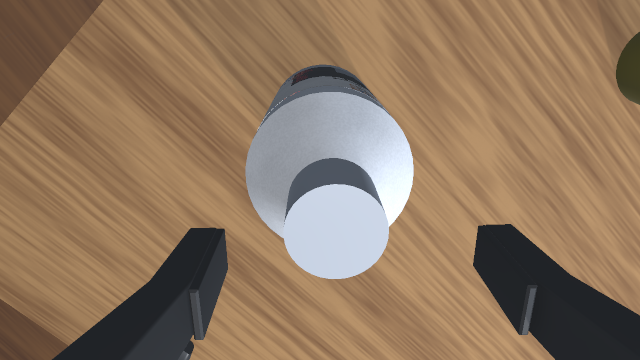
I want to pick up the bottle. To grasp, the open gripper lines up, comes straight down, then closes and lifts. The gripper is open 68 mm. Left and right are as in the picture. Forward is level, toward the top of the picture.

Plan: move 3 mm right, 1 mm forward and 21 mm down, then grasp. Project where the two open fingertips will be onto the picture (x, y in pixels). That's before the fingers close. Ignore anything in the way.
[247, 212] and [460, 209]

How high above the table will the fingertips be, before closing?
129 mm

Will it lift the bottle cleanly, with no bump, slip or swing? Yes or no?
Yes

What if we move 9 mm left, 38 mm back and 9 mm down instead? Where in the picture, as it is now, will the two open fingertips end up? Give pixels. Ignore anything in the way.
[211, 338] and [422, 335]

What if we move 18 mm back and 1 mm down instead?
[231, 300] and [464, 296]

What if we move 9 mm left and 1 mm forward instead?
[192, 244] and [441, 241]

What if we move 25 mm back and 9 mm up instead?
[227, 346] and [475, 342]
